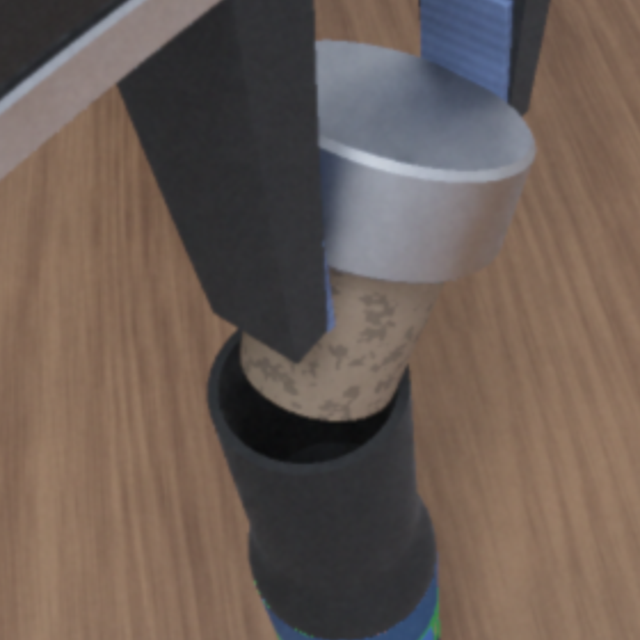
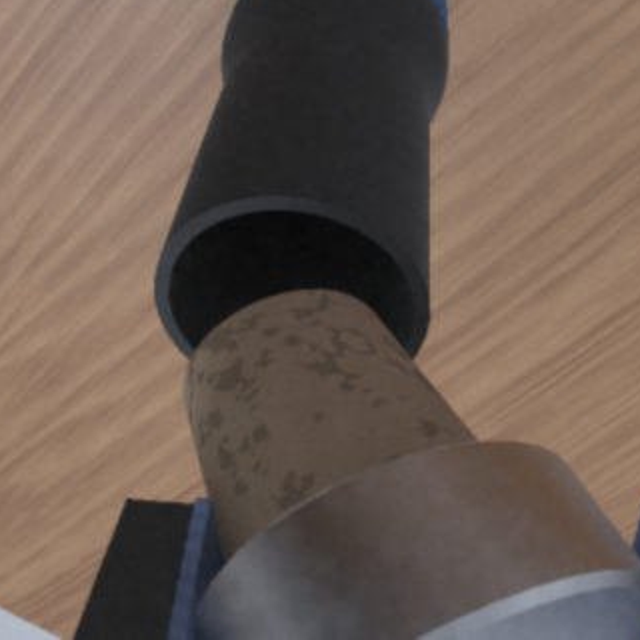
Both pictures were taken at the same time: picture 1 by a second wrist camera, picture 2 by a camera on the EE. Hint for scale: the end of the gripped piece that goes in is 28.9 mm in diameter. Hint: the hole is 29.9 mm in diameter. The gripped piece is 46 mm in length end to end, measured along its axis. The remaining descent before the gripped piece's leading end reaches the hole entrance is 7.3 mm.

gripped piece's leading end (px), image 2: (285, 371)
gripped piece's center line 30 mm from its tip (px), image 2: (392, 578)

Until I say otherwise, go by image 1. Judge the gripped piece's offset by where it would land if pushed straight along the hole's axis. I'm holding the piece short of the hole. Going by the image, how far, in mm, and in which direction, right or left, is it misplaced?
2 mm, right

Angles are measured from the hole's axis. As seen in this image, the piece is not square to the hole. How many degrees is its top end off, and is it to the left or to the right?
20 degrees, to the right

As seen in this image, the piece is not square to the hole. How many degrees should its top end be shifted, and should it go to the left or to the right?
20 degrees, to the left
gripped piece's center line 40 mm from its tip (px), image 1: (383, 140)

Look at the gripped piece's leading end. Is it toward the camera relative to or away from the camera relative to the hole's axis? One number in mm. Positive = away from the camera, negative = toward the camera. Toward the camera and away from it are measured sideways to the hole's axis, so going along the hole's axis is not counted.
-2

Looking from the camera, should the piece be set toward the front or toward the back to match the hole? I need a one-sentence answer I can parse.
It should be set toward the back.
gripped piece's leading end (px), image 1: (318, 367)
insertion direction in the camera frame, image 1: [-0.04, 0.62, 0.78]
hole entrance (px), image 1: (307, 383)
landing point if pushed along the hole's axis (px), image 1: (322, 392)
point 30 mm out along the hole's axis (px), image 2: (257, 513)
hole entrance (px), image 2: (290, 310)

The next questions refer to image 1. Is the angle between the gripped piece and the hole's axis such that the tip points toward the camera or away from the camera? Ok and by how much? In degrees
toward, 16°

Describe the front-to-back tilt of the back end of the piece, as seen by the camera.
Leaning away from the camera
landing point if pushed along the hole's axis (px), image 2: (292, 328)
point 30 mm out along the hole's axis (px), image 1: (285, 267)

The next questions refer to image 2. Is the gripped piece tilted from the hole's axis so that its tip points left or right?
left

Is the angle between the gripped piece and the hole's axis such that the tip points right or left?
left

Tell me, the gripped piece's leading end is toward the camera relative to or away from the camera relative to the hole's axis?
away

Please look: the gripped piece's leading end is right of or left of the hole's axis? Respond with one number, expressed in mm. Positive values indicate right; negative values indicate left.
1

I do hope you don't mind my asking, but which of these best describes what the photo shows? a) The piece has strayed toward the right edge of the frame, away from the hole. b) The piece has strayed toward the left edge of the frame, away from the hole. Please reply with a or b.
a
